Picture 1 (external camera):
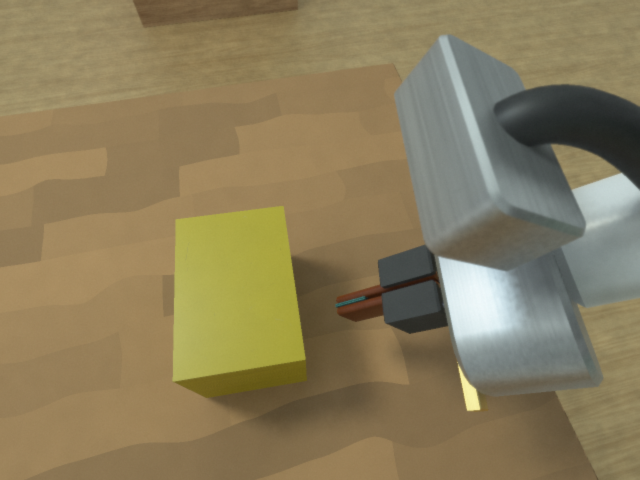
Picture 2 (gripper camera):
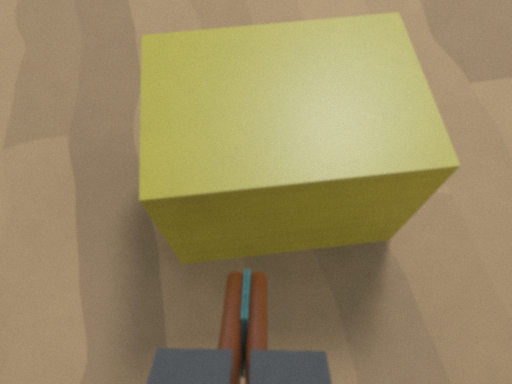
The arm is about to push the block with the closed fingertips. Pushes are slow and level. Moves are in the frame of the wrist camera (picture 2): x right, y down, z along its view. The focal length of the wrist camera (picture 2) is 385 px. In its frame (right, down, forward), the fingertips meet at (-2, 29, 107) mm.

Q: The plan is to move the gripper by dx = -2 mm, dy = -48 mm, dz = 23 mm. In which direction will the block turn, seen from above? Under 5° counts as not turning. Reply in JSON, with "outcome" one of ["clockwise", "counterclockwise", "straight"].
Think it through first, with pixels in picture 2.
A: The push goes from (247, 296) to (244, 137).
In picture 2, it goes mostly up.
The center of mass is at (280, 149). Projected to the push's height, it's at (283, 124).
The push's line passes left of the center of mass.
Pushing up, left of the center of mass, turns it clockwise.
Answer: {"outcome": "clockwise"}
